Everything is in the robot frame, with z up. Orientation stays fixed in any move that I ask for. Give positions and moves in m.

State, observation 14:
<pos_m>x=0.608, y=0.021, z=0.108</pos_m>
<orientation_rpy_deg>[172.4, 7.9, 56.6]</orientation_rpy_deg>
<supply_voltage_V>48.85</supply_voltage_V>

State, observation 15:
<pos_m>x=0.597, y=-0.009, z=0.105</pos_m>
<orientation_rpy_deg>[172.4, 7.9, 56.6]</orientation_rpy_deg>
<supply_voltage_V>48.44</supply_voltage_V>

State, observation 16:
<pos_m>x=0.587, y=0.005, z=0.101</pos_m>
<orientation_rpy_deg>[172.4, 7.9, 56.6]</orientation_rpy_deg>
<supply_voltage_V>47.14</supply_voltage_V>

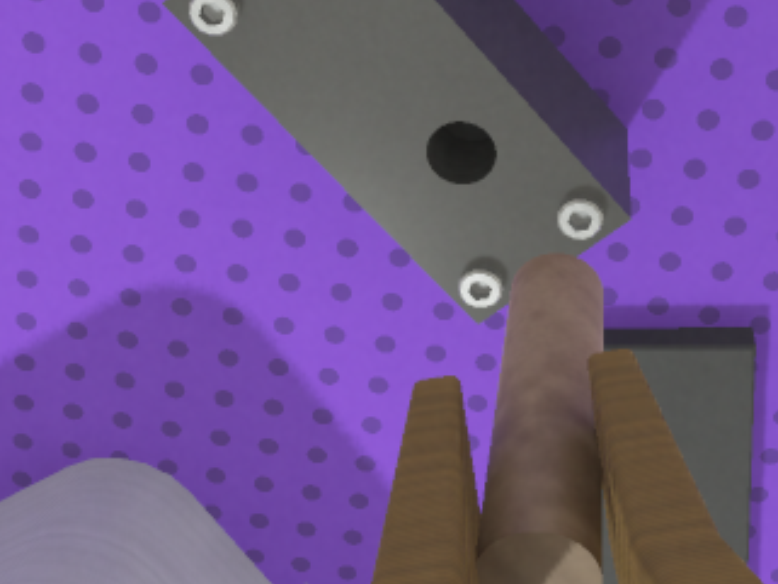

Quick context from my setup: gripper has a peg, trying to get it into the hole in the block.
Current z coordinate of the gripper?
0.101
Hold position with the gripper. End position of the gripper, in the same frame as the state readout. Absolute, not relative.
x=0.587, y=0.005, z=0.101
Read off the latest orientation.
[172.4, 7.9, 56.6]
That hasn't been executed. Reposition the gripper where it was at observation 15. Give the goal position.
x=0.597, y=-0.009, z=0.105
